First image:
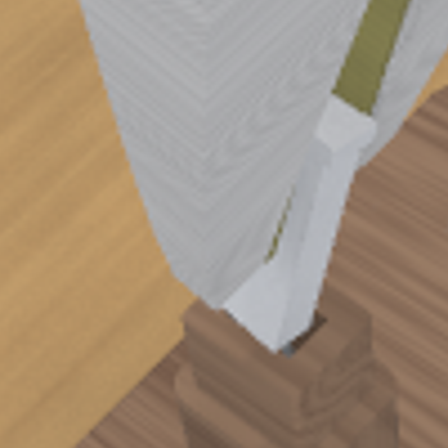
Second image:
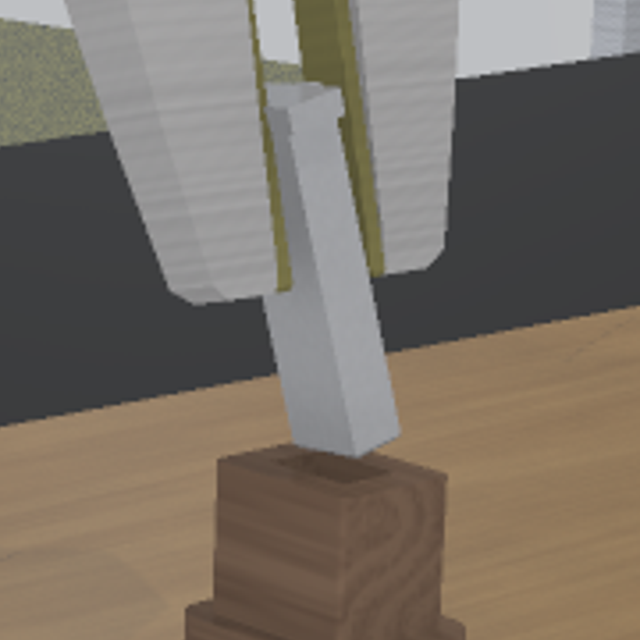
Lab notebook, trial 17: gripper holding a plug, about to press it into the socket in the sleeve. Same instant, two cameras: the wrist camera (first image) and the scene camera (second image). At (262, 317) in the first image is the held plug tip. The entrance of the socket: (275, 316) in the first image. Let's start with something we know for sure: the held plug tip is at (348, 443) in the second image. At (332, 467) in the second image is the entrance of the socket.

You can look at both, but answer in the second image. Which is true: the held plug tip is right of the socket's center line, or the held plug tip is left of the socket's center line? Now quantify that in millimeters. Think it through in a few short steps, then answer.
Tip at (348, 443), socket at (332, 467)
Gap along the axis ≈ 1.6 mm
Pushed straight in, it lands at (347, 463)
Its miss has a component of 14.8 px right
Scale that way ≈ 13.61 px/mm
Offset = 14.8 / 13.61 = 1.1 mm
Final answer: Right, 1.1 mm
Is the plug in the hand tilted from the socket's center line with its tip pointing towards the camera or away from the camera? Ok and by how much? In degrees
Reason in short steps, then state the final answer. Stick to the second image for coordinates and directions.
If it were straight, the plug would be seen about 75° from end-on
It's seen about 71° from end-on
Its back end leans 75 - 71 = 4° towards the camera, so its tip points away from the camera
Final answer: Away, 4°
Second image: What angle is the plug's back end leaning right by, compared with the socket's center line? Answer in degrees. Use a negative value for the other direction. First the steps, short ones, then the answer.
Tip at (348, 443)
20 mm back along its center line: (294, 184)
If it were straight, that would be at (360, 175)
The difference has a component of 65.4 px left
At about 13.91 px/mm, that's 65.4 / 13.91 = 4.7 mm
Its back end leans asin(4.7 / 20) = 14° that way, so its tip points right
Final answer: -14
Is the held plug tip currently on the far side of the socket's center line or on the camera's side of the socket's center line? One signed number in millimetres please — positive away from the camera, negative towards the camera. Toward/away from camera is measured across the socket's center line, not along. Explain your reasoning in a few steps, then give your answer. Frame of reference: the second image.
The second image: tip at (348, 443), socket at (332, 467)
The first image: tip at (262, 317), socket at (275, 316)
Let g be the gap along the axis, d the offset away from the second image's camera, and s the offset to the right in the second image
s ≈ 1.1 mm
In the second image it looks 1.8 mm out along the axis: 0.97 g + 0.26 d = 1.8
In the first image it looks 0.0 mm out along the axis: 0.55 g - 0.83 d + 0.03 s = 0.0
Solving: g = 1.6 mm, d = 1.1 mm
Final answer: 1.1
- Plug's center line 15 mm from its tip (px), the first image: (291, 206)
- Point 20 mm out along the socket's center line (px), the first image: (258, 181)
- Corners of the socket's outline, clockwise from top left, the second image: (269, 461), (320, 450), (395, 472), (344, 484)
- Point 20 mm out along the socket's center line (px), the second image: (343, 198)
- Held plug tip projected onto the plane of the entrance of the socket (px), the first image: (263, 327)
